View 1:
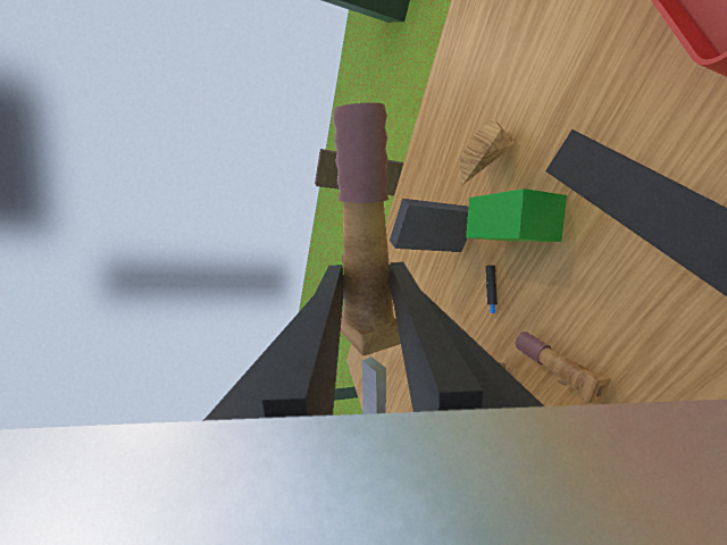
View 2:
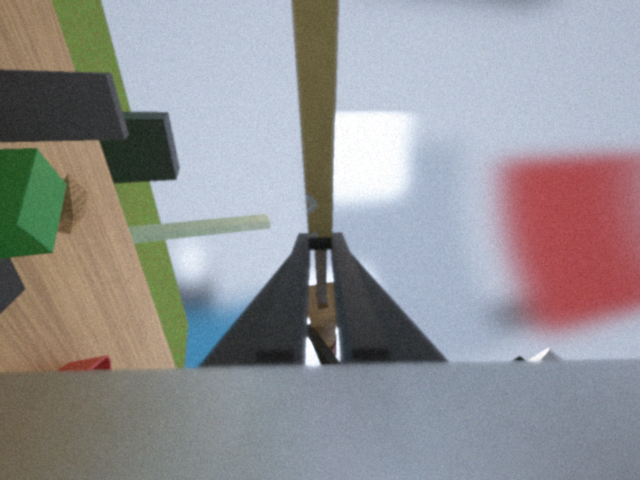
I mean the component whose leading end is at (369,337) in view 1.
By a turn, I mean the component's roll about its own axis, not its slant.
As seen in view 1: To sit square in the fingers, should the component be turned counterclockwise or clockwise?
clockwise
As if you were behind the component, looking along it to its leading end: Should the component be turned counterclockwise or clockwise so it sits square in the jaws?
clockwise
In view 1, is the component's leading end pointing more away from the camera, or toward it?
away
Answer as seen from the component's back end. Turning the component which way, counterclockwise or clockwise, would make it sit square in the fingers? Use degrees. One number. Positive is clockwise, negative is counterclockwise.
26.4
